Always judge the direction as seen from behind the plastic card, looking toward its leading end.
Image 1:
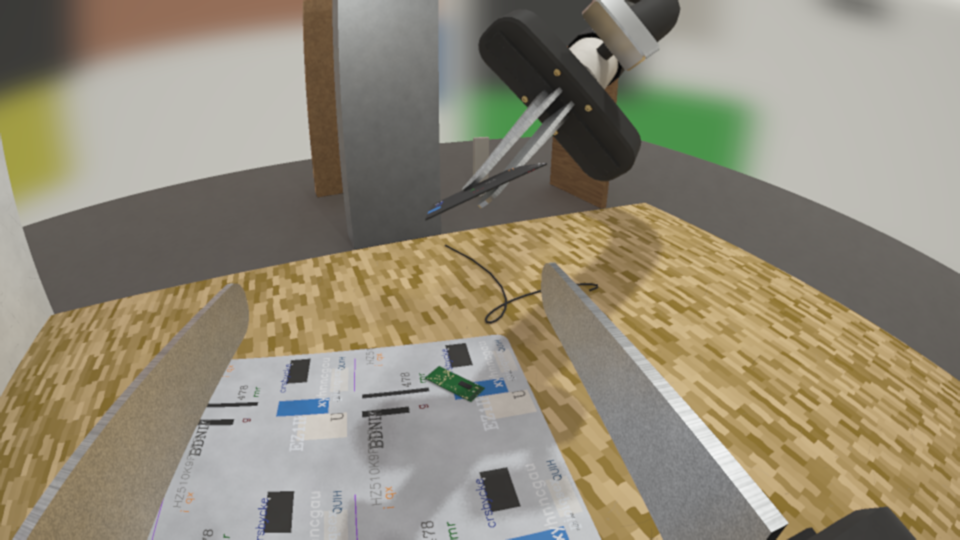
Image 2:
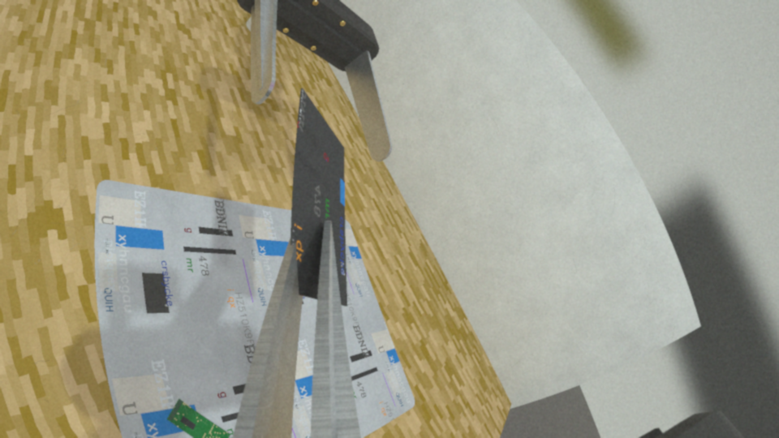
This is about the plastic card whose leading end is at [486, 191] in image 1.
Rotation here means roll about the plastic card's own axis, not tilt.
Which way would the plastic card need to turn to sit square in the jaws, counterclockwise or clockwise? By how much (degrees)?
19 deg clockwise

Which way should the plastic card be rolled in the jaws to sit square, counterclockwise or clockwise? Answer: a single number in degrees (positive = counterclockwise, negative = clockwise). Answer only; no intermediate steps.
-19

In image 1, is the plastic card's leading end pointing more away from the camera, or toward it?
toward
